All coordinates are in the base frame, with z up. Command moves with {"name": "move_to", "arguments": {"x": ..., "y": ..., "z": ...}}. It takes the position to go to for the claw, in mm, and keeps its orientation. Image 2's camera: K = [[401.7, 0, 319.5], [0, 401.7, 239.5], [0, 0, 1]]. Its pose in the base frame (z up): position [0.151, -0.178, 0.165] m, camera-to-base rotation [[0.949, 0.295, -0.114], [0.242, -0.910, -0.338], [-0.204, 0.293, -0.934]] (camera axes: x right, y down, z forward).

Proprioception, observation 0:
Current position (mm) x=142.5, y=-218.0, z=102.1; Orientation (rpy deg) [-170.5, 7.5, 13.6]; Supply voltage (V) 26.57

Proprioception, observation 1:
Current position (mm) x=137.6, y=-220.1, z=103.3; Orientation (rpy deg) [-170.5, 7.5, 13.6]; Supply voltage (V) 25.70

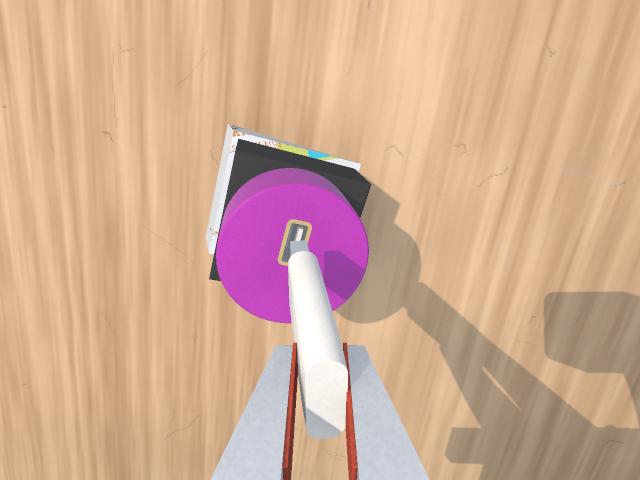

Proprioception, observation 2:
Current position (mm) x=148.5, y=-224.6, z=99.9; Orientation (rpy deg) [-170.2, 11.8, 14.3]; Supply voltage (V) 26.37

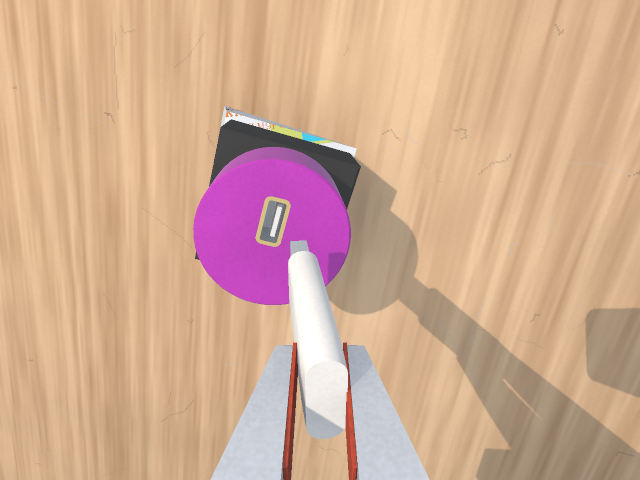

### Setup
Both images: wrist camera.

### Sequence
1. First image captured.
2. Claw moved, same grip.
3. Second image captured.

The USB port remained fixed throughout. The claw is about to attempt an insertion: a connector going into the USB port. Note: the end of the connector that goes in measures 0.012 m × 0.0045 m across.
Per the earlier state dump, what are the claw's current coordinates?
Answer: x=148.5, y=-224.6, z=99.9

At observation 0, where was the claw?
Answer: x=142.5, y=-218.0, z=102.1
